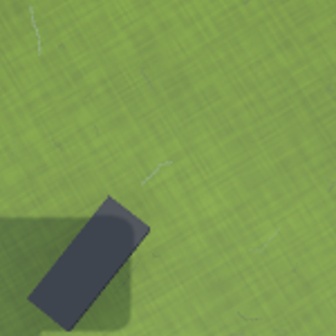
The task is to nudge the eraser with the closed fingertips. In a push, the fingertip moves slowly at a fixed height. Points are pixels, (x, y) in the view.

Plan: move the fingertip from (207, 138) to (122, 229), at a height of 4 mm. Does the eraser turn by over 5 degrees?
No.
